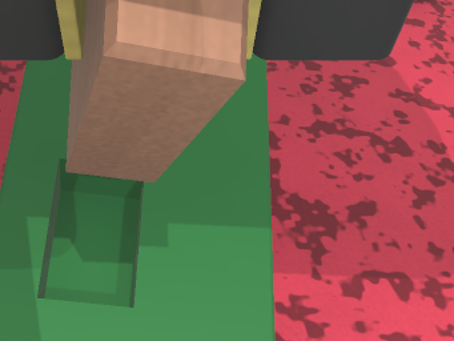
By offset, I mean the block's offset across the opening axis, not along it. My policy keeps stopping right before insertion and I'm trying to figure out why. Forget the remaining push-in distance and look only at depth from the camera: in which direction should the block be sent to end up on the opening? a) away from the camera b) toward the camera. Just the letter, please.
b

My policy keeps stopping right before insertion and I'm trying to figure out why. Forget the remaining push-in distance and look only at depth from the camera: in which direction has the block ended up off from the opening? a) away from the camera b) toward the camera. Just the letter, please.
a

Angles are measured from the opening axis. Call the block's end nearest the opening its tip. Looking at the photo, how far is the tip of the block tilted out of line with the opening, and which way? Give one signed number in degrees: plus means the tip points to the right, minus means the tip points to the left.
-8°

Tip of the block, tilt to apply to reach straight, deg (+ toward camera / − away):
21°

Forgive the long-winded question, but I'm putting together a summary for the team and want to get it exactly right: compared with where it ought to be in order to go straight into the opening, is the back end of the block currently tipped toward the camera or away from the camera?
Toward

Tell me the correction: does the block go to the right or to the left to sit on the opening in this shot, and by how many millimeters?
To the left, 1.7 millimeters

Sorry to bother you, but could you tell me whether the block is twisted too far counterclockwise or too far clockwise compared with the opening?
Counterclockwise

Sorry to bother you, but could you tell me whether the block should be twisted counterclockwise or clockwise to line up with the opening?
Clockwise
